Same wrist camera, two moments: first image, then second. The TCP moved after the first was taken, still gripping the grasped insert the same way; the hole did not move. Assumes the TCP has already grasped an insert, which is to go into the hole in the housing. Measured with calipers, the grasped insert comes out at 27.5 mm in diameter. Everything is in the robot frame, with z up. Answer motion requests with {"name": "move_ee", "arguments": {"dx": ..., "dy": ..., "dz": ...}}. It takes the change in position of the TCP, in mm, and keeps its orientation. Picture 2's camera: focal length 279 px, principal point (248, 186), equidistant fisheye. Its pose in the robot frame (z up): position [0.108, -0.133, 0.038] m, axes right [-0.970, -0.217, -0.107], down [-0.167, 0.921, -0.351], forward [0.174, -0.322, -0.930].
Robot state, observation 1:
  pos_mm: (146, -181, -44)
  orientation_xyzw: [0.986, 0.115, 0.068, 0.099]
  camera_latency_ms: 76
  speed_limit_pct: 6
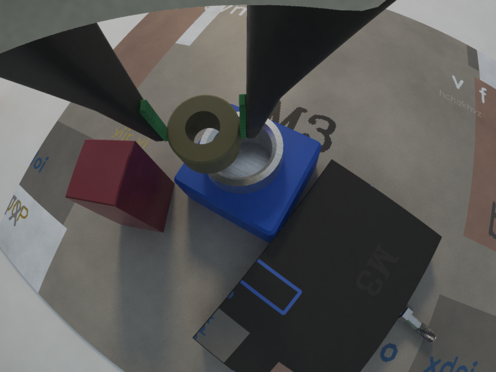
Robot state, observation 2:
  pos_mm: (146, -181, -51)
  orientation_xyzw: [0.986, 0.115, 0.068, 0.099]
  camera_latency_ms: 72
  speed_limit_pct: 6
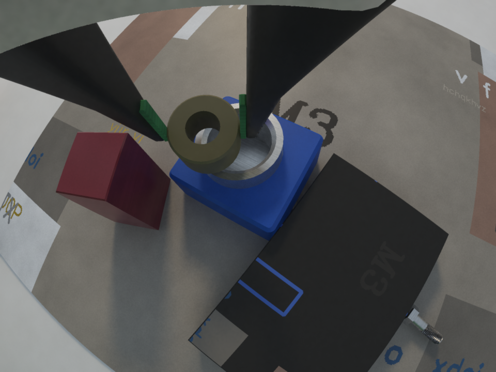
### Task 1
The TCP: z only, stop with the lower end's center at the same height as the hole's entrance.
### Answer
{"name": "move_ee", "arguments": {"dx": 0, "dy": 0, "dz": -5}}

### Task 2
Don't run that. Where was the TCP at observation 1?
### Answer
(146, -181, -44)
